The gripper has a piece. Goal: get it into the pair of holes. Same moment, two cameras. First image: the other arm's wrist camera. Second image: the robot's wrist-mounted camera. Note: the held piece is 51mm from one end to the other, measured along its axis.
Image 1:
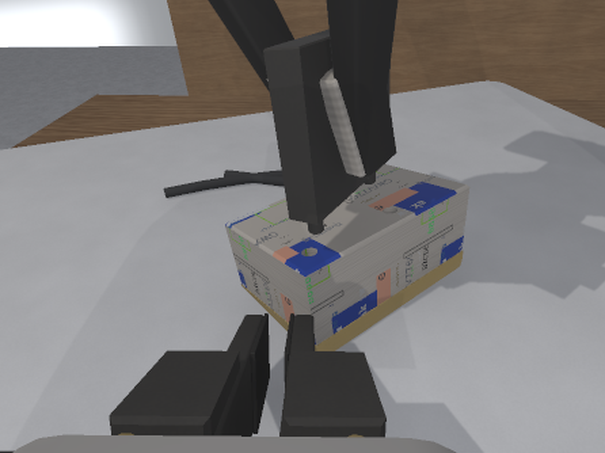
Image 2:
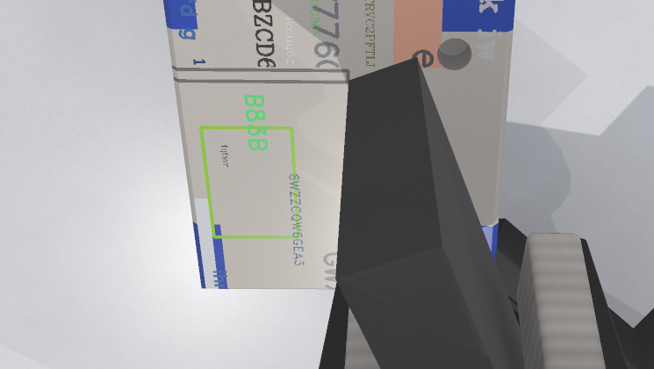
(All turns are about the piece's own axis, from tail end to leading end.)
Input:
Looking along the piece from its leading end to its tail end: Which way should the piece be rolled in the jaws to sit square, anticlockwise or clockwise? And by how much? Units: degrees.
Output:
Anticlockwise, 20.3°
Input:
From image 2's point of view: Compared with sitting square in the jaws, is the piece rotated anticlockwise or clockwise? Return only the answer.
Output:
Anticlockwise
